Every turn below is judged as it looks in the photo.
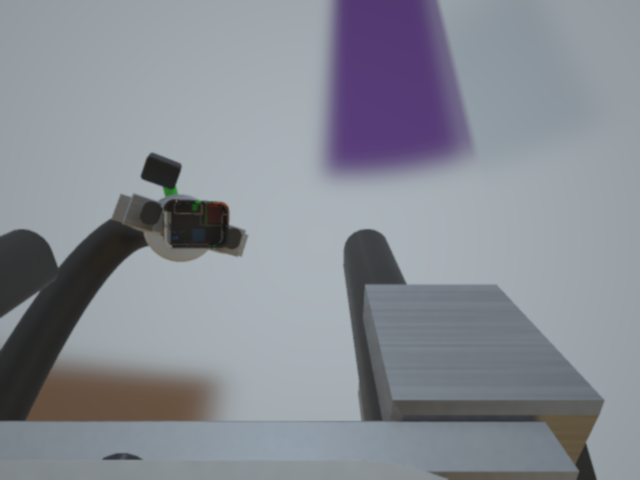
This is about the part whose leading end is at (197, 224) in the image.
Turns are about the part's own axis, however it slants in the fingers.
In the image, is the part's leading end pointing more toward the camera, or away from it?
Toward
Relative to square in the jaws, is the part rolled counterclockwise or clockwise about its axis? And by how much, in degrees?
Counterclockwise, 17 degrees
